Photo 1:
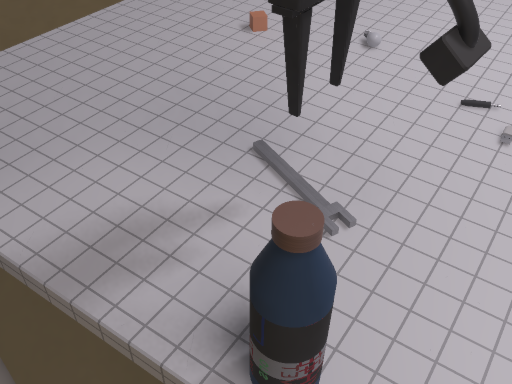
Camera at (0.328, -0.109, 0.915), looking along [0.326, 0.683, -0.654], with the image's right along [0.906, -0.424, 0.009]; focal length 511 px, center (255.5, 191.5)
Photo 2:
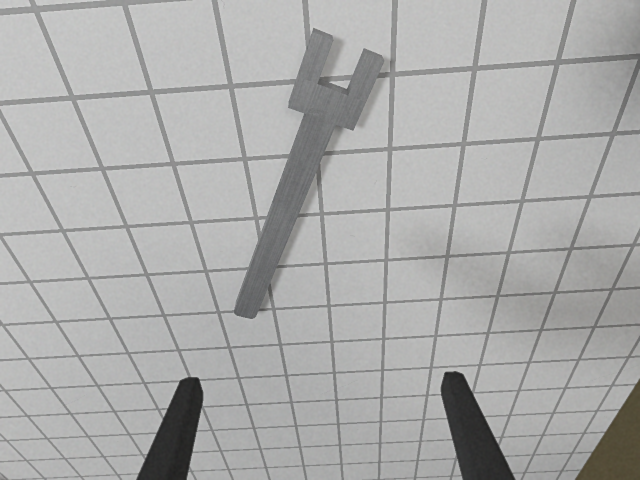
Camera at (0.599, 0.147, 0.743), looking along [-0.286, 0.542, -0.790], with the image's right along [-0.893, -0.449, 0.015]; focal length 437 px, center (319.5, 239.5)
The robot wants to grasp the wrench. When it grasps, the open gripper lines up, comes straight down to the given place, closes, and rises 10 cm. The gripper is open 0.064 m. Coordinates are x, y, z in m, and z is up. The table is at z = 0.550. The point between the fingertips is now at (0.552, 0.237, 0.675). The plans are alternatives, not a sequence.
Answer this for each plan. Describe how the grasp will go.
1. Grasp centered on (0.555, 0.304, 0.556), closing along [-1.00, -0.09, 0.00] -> It's held firmly, and lifts cleanly.
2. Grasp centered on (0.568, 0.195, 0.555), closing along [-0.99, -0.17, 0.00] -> It's held firmly, and lifts cleanly.
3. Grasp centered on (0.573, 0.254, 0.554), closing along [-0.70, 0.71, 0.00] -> A finger hits the wrench on the way in.
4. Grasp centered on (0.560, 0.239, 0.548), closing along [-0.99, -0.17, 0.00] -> A finger hits the table on the way in.
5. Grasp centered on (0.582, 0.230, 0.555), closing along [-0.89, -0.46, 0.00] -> A finger hits the wrench on the way in.
